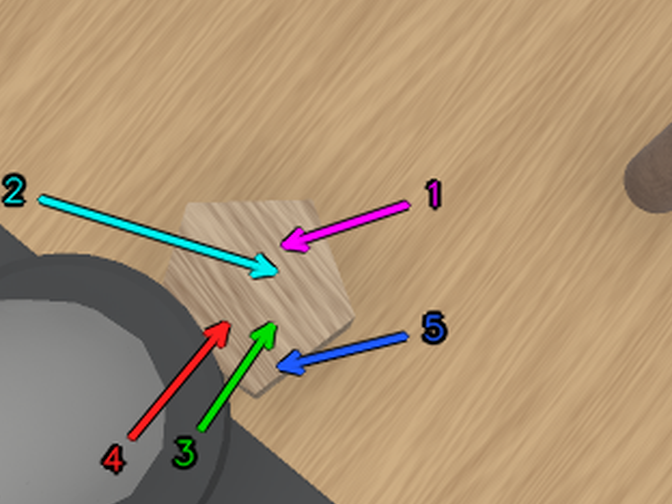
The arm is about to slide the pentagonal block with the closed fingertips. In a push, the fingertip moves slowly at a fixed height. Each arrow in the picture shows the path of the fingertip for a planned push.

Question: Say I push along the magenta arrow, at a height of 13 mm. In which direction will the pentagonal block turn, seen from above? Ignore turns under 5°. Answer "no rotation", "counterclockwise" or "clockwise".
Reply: counterclockwise
